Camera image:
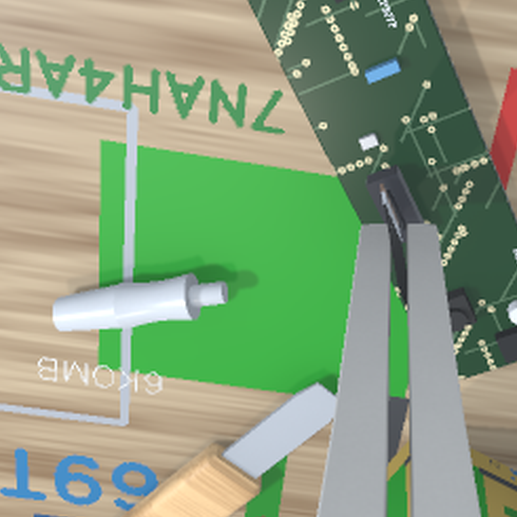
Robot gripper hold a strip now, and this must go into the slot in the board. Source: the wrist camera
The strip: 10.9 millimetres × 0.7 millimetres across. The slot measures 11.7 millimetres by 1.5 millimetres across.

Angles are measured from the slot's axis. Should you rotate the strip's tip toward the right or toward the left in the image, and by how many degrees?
Toward the right, 5.6°

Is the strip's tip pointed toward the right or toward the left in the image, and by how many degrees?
Toward the left, 5.6°

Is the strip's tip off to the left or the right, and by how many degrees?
The left, 5.6°

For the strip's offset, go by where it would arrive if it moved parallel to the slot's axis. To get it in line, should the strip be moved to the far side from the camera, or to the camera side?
To the far side from the camera, 3.2 mm.

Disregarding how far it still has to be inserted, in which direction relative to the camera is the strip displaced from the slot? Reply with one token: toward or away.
toward

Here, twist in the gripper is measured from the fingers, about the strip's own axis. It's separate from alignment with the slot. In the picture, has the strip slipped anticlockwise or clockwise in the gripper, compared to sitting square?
anticlockwise

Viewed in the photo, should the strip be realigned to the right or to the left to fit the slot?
Right

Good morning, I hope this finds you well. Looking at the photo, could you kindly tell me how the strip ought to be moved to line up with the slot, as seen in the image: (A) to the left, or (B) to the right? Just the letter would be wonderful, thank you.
B
